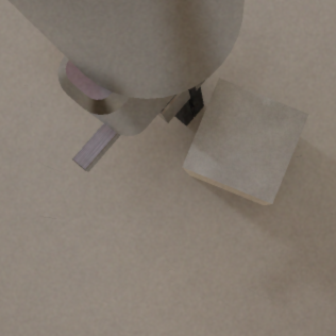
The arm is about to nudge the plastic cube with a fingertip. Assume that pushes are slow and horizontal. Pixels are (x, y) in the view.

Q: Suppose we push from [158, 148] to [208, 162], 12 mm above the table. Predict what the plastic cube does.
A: It slides, and turns counterclockwise by about 10° (seen from above).
